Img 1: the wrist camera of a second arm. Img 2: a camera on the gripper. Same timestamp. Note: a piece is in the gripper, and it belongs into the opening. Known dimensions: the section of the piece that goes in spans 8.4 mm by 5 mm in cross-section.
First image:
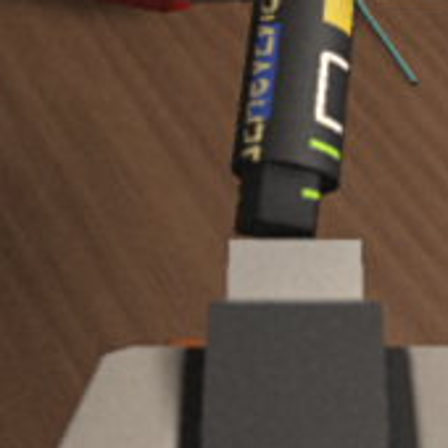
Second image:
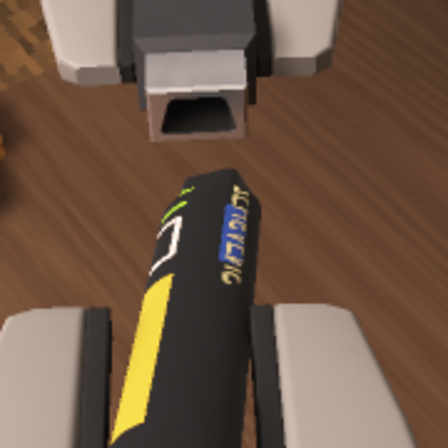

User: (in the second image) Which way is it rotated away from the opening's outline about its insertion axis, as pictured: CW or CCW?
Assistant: CCW
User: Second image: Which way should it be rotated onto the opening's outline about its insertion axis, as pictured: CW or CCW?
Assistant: CW
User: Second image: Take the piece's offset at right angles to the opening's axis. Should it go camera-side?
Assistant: Yes.
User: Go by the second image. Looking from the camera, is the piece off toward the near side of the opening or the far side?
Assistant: Far side
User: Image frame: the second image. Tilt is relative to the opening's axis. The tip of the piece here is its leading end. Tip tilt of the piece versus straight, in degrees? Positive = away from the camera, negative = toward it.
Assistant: +16°
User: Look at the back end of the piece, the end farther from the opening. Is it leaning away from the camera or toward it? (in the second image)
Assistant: Toward it
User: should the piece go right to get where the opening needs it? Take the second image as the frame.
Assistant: no
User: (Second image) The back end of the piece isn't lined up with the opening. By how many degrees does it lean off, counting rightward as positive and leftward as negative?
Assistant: -6°
